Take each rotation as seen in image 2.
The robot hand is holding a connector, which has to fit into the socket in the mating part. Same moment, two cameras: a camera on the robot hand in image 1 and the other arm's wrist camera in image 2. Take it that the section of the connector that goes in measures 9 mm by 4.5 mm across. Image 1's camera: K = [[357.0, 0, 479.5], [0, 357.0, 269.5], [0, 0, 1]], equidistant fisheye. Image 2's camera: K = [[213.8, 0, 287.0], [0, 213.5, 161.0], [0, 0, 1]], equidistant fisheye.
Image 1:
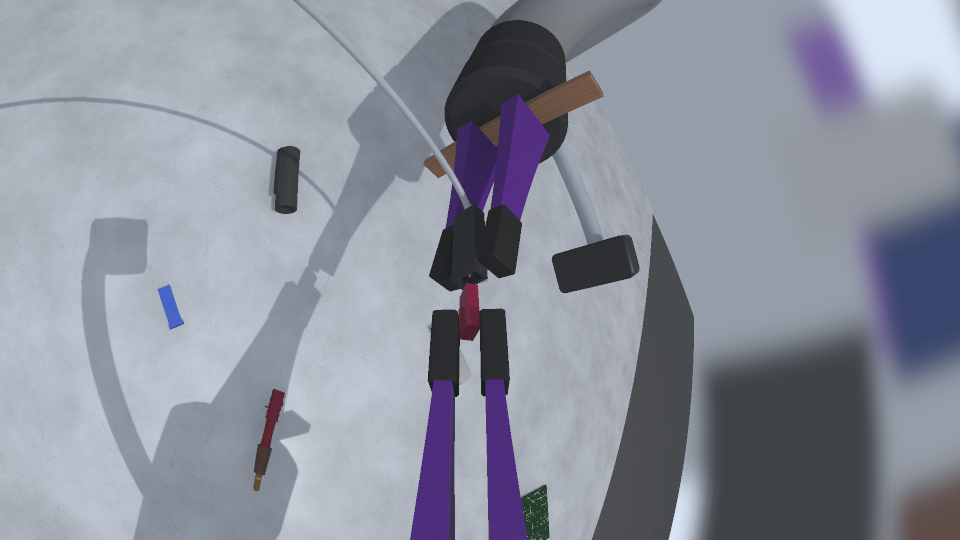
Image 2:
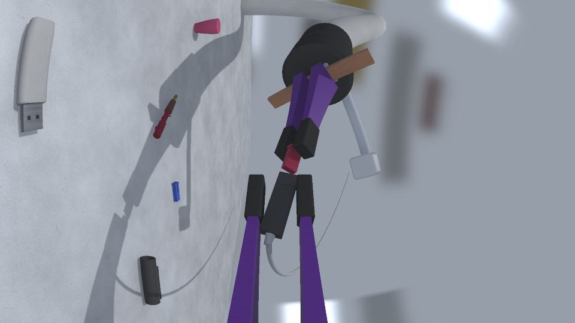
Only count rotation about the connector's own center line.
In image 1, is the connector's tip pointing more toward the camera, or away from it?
away
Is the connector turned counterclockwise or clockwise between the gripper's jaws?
counterclockwise
